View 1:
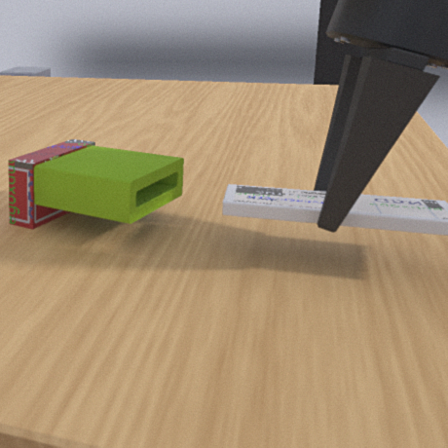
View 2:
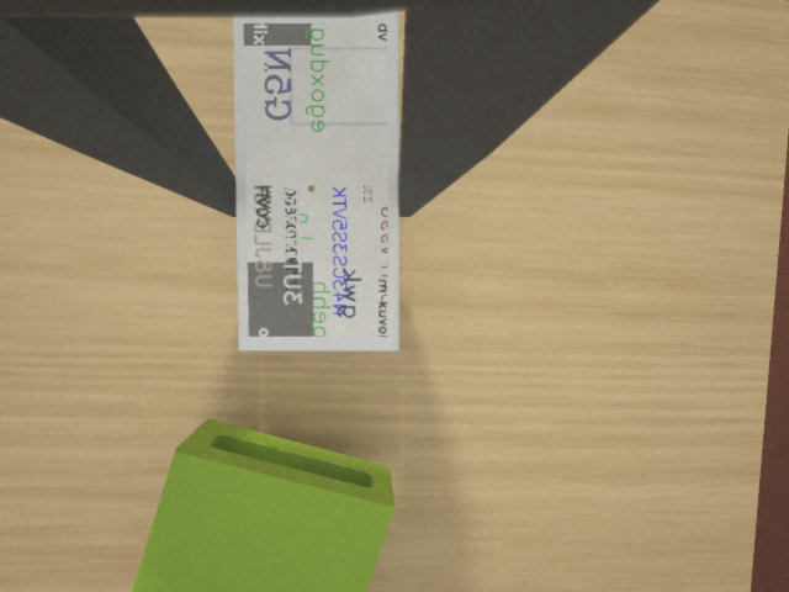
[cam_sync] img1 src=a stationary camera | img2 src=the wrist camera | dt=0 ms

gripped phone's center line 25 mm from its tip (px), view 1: [275, 202]
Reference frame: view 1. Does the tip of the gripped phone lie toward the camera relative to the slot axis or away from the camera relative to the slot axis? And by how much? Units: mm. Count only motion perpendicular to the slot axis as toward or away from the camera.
away, 2.7 mm
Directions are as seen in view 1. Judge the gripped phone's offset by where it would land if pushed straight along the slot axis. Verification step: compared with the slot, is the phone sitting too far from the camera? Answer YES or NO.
YES
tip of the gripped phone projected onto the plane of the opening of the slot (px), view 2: [286, 457]
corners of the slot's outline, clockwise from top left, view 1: [136, 192], [178, 171], [177, 186], [135, 208]
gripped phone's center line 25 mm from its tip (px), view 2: [319, 273]
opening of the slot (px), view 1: [158, 189]
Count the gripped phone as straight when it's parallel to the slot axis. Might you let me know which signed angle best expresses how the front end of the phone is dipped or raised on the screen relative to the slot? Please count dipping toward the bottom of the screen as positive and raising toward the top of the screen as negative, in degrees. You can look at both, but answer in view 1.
+5°
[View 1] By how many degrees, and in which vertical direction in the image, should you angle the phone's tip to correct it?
5° up
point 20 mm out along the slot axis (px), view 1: [191, 194]
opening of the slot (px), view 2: [294, 459]
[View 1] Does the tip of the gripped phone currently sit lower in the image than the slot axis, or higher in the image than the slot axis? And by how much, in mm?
higher, 0.8 mm
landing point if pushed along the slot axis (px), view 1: [160, 187]
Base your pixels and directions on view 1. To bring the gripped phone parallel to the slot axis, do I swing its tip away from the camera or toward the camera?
away
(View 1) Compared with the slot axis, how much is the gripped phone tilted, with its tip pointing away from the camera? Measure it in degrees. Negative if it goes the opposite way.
-17
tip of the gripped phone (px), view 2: [320, 349]
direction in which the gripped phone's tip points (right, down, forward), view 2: [0.00, 1.00, 0.04]
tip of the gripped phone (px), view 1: [225, 198]
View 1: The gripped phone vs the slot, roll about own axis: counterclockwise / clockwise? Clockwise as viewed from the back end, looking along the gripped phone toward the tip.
clockwise
